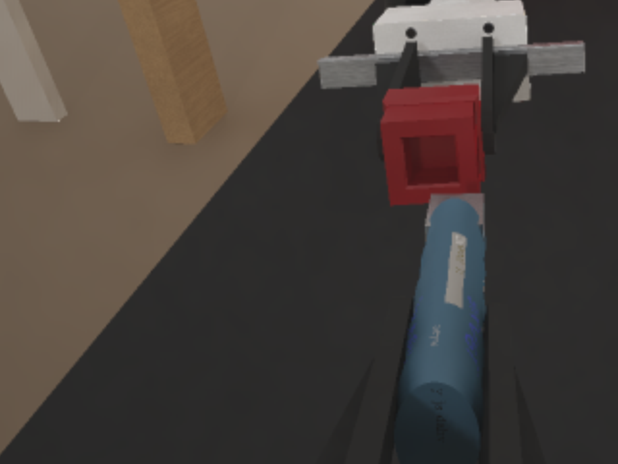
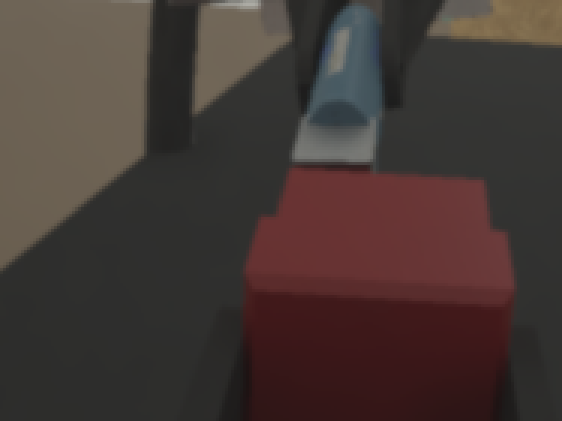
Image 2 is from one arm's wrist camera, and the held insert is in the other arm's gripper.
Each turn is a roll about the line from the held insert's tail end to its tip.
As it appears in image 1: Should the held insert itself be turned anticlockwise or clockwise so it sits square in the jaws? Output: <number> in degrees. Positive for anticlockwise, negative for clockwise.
-7

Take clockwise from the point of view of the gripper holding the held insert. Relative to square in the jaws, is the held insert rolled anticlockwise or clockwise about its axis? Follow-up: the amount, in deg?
7 deg anticlockwise

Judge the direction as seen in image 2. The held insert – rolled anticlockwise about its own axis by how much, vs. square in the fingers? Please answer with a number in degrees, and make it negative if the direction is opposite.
-7

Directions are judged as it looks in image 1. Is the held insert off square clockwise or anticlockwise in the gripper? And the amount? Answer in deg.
7 deg anticlockwise
